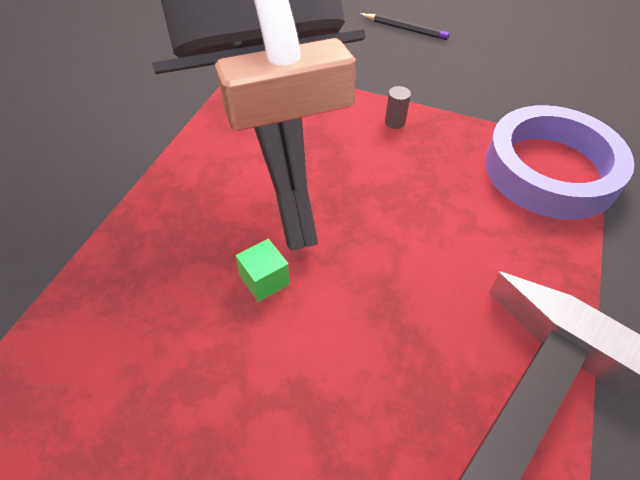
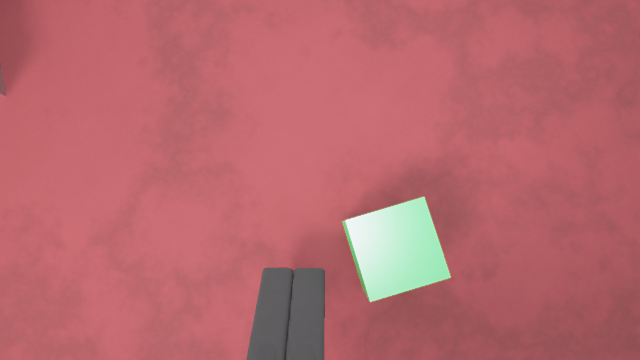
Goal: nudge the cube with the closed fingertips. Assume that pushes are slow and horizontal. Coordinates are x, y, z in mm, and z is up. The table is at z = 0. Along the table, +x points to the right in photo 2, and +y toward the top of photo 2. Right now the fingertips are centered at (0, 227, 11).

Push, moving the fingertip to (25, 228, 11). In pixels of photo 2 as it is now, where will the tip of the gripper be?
(374, 283)

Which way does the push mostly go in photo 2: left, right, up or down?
right

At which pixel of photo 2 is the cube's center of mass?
(390, 246)

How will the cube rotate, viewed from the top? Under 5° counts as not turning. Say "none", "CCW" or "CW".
CCW
